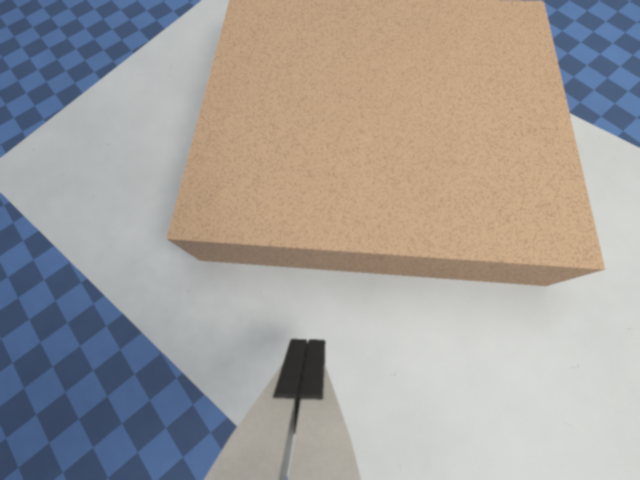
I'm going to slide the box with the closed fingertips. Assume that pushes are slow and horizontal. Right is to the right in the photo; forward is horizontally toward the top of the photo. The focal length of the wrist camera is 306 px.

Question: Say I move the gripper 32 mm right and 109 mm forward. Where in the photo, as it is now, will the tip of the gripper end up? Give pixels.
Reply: (366, 148)

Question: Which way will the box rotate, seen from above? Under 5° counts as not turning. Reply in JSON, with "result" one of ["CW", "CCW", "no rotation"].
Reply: {"result": "no rotation"}

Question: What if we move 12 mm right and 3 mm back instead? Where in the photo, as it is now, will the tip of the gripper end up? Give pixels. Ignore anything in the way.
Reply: (333, 361)

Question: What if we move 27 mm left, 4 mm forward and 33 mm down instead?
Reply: (263, 345)

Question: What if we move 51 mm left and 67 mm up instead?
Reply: (85, 357)

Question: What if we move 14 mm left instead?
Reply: (277, 352)

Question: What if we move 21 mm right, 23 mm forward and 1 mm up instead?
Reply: (351, 301)

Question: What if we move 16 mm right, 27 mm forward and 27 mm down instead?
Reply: (339, 300)
